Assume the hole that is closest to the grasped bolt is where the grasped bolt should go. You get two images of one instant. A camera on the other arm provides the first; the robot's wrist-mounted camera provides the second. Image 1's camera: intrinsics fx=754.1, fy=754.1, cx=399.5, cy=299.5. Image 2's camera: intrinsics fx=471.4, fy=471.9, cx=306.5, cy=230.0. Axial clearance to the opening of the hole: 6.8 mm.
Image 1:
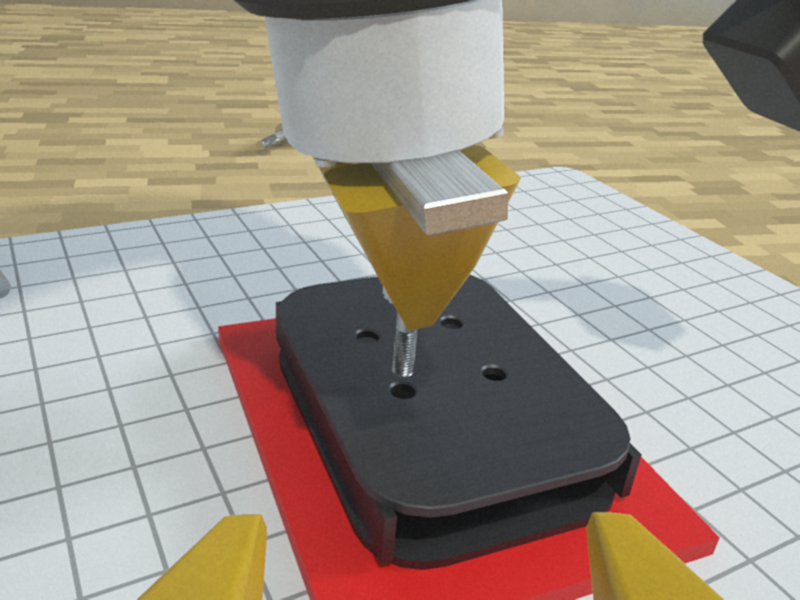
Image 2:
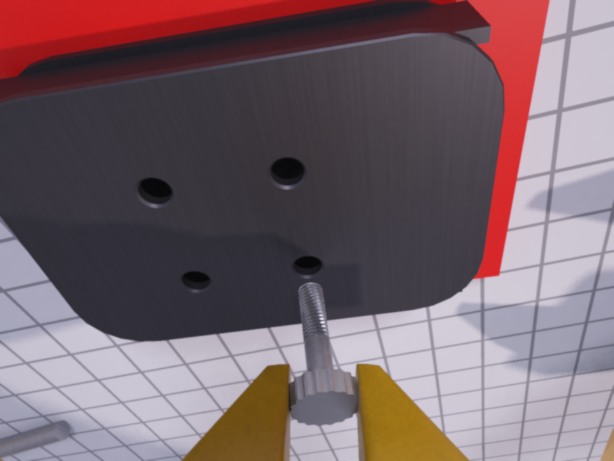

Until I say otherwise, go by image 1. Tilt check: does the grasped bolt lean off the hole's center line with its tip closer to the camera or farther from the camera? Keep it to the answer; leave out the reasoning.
farther

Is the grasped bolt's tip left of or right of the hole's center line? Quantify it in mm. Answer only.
left, 1 mm

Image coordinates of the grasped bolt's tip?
(402, 371)

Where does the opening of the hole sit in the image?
(403, 389)

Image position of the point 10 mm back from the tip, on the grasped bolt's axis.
(405, 342)

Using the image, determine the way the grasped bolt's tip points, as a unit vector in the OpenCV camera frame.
[-0.07, 0.83, 0.55]

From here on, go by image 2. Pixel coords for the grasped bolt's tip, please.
(310, 289)

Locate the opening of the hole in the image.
(307, 267)

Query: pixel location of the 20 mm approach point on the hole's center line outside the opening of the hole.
(311, 332)

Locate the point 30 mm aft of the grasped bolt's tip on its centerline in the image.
(324, 405)

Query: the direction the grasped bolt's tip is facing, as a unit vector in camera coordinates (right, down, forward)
[-0.09, -0.68, 0.73]

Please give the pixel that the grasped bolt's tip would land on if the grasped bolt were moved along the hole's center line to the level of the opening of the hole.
(309, 269)

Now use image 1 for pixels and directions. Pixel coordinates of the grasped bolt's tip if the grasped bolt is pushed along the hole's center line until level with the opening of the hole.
(400, 390)

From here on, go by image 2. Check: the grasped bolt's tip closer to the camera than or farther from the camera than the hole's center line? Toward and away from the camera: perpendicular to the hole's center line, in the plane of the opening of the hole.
farther
